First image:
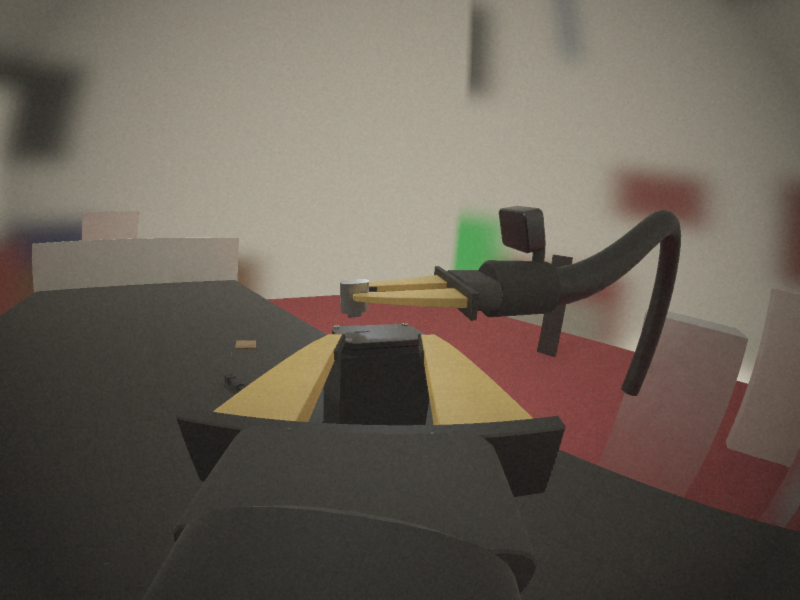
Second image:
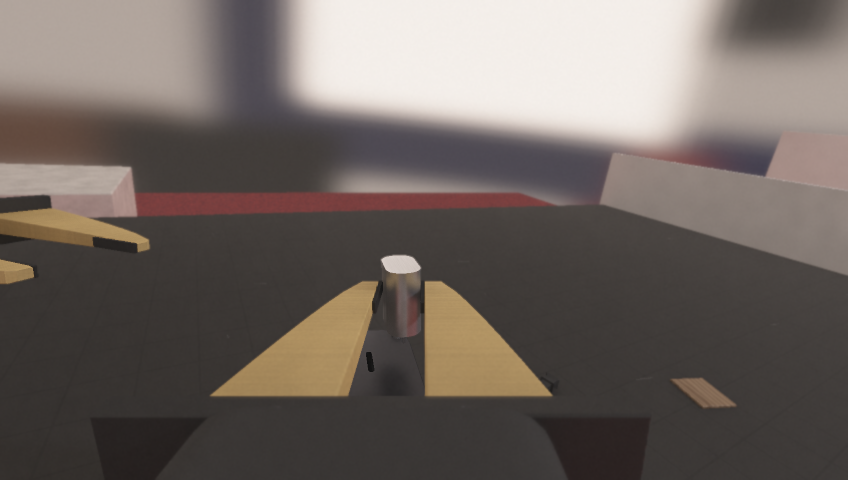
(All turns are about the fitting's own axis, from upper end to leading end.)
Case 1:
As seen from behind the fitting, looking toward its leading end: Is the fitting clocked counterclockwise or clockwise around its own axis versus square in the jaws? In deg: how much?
counterclockwise, 13 degrees
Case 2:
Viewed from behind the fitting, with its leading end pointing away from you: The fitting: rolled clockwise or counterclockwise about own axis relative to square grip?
counterclockwise
